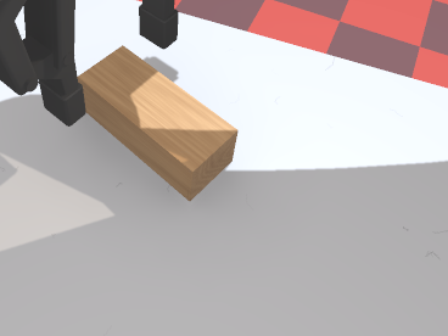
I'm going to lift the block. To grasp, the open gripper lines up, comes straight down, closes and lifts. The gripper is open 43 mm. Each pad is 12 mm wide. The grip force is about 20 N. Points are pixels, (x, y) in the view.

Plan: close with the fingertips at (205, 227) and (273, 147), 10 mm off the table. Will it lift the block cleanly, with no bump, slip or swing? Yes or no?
No
